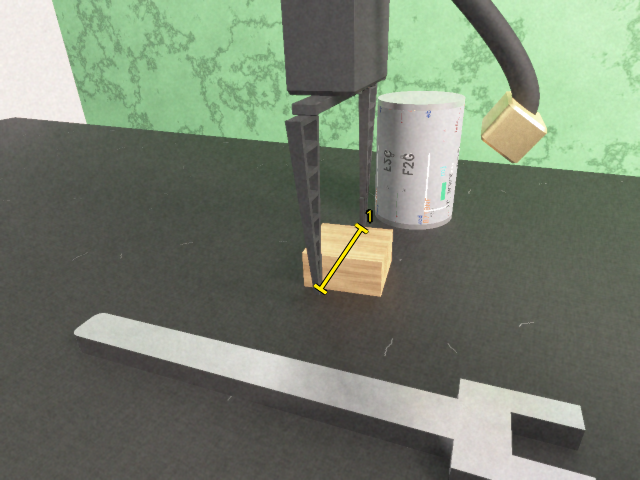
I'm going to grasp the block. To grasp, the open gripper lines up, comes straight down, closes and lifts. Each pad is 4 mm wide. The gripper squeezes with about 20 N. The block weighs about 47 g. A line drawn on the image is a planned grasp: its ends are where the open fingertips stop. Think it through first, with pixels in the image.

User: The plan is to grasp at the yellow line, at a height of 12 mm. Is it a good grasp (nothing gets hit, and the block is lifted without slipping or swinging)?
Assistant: Open fingertips: (320, 289) and (361, 228)
Way in: clear.
The fingers overlap it by 15 mm from their tips.
Width at the pads: 50 mm
Once gripped, the pads press on it head-on.
Weight: about 47 g
Center of mass: (349, 257), 6 mm horizontally from the middle of where it's gripped
The pads can hold that.
Answer: Yes
